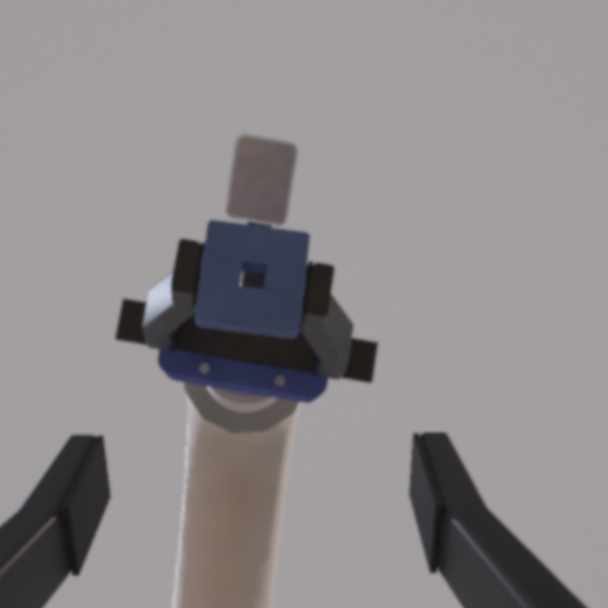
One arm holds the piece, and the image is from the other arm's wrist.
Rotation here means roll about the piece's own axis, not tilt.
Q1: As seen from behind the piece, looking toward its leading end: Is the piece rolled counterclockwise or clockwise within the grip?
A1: Clockwise

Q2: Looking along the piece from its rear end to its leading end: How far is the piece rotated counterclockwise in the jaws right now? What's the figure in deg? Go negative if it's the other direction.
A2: -3

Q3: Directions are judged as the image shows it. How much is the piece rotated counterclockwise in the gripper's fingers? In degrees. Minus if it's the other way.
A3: 3
